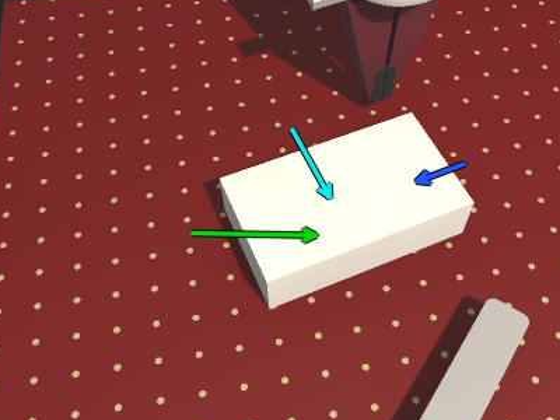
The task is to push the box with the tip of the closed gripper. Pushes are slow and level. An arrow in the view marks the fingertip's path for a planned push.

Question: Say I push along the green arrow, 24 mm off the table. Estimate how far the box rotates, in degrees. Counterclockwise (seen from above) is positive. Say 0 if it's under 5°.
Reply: 12
